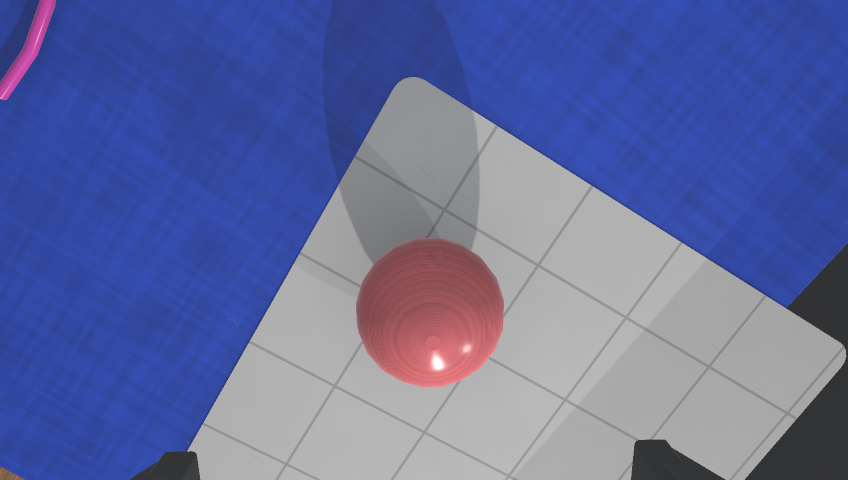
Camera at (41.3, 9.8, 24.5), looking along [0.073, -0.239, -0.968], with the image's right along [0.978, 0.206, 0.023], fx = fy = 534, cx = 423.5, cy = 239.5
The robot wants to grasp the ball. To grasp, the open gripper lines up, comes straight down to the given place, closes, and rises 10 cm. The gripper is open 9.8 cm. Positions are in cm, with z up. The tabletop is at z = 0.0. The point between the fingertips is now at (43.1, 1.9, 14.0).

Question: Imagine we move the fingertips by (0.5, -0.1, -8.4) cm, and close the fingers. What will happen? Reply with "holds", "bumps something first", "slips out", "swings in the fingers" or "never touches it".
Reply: slips out
